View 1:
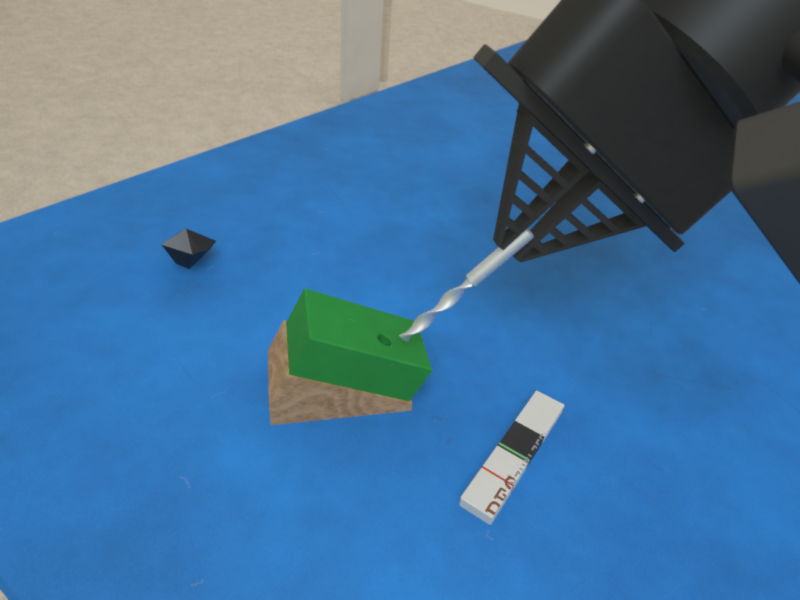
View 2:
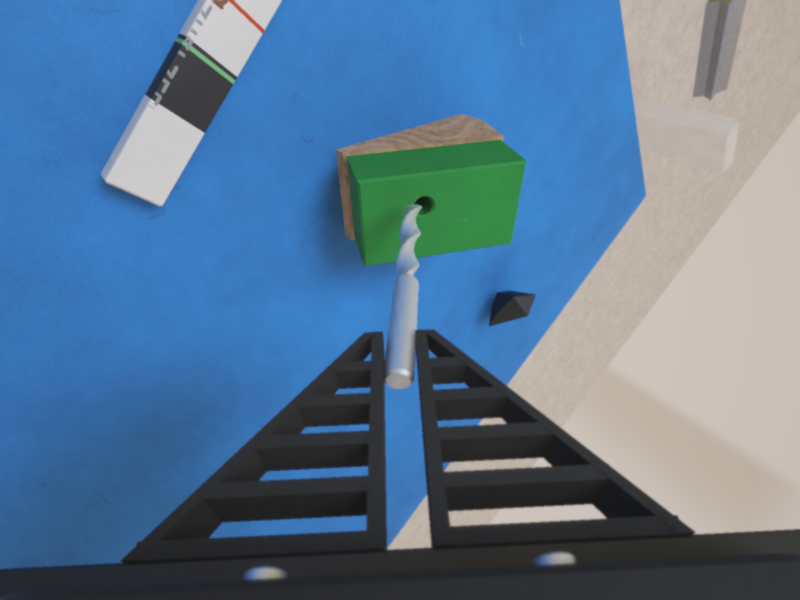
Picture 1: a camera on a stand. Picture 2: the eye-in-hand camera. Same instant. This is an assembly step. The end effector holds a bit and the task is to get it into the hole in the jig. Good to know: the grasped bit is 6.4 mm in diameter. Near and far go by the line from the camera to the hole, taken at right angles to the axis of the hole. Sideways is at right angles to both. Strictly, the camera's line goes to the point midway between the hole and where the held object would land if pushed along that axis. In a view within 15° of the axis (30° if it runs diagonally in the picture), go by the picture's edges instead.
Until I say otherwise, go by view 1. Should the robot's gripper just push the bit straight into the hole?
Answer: No. Tilt the bit's rear end 15° left and 10° closer to the camera, pivoting on its leading end. Move the bit 6.5 mm left. Then push it straight in.
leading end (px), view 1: [403, 338]
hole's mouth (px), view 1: [385, 339]
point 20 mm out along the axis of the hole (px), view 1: [406, 306]
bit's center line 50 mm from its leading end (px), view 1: [489, 265]
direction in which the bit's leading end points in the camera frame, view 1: [-0.72, 0.63, 0.30]
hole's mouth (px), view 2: [423, 206]
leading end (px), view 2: [412, 208]
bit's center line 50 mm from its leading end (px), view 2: [404, 310]
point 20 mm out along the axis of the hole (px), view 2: [442, 235]
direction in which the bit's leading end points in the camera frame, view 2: [0.06, -0.65, 0.75]
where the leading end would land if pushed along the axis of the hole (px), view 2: [407, 200]
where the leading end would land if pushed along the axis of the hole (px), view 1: [397, 347]
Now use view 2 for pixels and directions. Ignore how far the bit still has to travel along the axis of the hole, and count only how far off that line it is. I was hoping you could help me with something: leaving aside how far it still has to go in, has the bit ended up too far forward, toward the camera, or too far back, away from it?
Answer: forward
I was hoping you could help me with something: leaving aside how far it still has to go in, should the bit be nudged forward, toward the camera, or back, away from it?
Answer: back
